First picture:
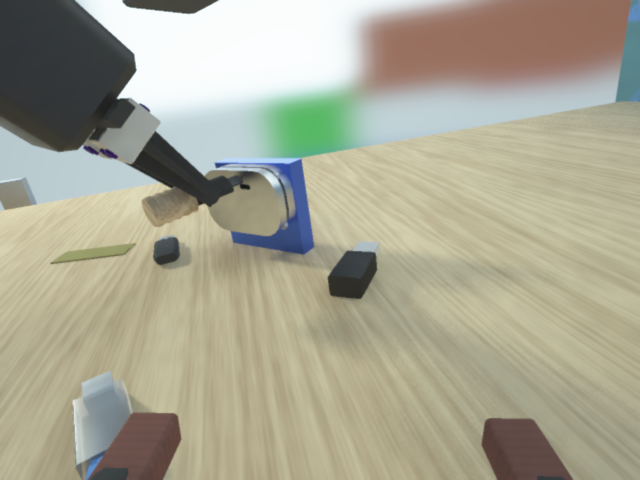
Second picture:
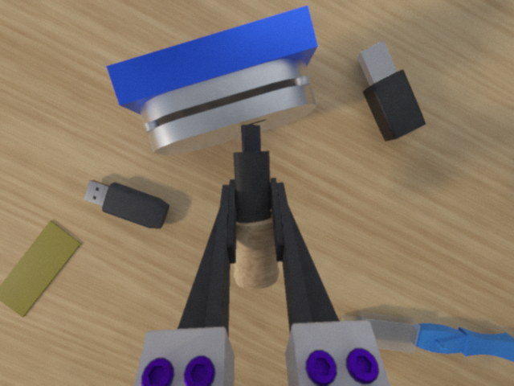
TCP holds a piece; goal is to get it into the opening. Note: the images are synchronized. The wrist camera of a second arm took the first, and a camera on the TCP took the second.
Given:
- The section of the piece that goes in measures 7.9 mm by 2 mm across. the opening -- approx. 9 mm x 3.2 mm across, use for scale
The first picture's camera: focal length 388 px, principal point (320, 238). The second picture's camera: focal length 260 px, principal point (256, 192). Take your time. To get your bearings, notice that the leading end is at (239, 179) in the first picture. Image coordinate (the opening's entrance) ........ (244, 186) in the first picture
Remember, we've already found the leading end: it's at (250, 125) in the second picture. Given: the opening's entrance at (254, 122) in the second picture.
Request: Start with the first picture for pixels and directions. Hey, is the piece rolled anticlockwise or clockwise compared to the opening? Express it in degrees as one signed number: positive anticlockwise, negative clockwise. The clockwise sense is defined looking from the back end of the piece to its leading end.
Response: -31
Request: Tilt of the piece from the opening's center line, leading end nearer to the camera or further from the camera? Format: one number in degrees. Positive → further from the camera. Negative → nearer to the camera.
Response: -14
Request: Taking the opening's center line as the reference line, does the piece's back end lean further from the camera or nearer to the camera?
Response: Further
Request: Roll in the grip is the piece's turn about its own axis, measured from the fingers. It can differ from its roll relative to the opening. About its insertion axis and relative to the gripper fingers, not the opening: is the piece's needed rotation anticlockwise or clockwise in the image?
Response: anticlockwise
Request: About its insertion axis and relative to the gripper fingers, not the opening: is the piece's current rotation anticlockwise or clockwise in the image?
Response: clockwise
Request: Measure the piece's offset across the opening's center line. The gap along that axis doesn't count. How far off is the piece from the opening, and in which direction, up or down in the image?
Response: 5.8 mm up
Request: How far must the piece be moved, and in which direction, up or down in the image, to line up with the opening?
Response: 5.8 mm down
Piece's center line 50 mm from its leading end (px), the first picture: (166, 206)
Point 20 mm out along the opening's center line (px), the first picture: (222, 196)
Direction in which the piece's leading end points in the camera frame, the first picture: [0.72, -0.40, 0.57]
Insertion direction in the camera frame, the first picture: [0.54, -0.39, 0.75]
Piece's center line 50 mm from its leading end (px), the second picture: (255, 254)
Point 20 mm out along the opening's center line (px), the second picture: (269, 173)
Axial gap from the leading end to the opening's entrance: 1.1 mm
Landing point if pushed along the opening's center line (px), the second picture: (249, 122)
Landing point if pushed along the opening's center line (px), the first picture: (241, 178)
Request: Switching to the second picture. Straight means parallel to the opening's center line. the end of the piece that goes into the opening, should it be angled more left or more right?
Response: left
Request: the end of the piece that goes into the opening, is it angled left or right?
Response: right
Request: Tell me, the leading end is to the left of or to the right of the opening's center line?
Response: Left
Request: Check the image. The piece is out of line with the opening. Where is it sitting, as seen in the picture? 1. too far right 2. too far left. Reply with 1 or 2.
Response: 2
